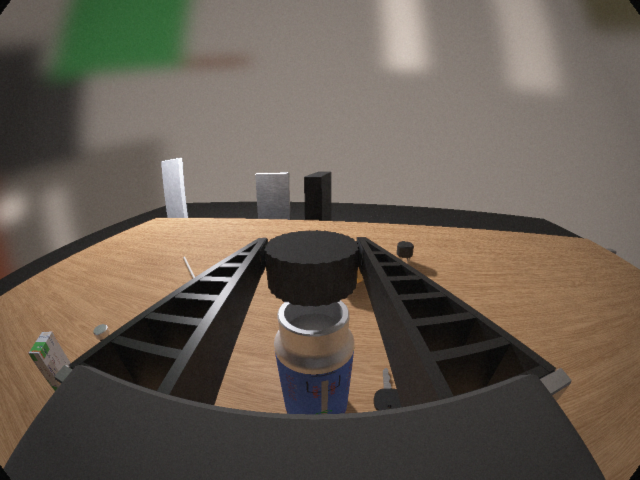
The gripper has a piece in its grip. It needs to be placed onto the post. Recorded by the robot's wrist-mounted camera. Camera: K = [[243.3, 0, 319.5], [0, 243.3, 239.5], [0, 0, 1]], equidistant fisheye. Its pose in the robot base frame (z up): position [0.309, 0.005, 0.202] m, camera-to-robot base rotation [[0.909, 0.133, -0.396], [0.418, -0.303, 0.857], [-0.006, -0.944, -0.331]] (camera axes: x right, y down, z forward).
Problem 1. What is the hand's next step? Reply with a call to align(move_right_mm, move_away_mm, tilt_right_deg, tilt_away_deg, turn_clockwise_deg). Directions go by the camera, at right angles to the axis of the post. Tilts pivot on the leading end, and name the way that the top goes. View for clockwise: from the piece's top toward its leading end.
align(0.3, 0.1, 0, 0, 0)
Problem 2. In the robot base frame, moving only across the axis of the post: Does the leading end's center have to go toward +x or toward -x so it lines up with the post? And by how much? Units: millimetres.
0 mm
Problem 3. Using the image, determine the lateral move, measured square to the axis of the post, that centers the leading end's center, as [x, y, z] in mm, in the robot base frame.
[0.2, 0.2, 0.0]
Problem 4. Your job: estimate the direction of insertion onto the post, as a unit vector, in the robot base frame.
[0.00, 0.00, -1.00]
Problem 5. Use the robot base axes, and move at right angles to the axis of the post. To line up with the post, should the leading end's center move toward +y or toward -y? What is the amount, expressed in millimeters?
0 mm
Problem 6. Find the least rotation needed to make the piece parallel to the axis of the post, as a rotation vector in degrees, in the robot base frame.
[0, 0, 0]
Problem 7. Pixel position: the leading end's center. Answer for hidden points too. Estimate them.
[312, 281]
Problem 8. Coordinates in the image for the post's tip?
[313, 311]
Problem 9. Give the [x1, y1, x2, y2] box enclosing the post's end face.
[278, 293, 348, 334]
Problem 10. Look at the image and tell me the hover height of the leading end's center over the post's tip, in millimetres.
22
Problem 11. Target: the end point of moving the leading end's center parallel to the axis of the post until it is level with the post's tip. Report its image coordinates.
[312, 311]
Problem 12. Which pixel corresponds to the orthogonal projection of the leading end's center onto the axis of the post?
[312, 281]
